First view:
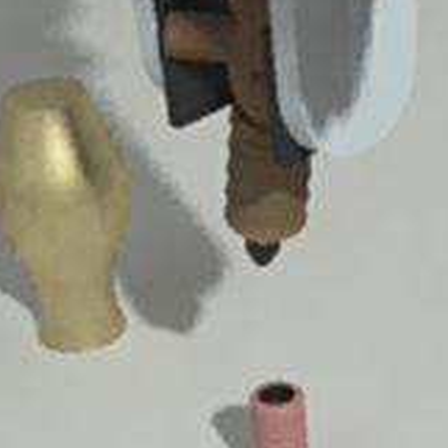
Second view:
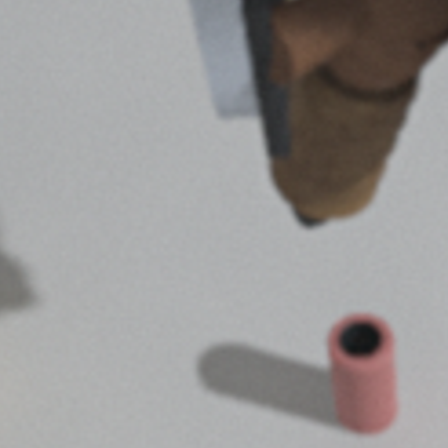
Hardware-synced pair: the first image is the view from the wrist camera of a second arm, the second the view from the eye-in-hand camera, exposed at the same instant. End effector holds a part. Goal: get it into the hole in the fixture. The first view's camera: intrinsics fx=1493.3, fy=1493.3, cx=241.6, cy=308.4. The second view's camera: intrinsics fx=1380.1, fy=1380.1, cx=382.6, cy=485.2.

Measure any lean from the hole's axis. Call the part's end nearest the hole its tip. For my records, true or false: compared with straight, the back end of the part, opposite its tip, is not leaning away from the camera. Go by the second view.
True

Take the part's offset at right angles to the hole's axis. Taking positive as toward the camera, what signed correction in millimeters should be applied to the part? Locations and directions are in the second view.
+4.3 mm

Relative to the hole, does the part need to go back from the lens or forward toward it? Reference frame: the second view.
Forward toward the lens, 4.3 mm.

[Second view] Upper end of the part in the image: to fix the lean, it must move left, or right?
left

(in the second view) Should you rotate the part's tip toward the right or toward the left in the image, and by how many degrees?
Toward the right, 16°

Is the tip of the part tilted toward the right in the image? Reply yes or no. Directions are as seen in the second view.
no

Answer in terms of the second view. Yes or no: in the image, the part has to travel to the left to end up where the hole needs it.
No
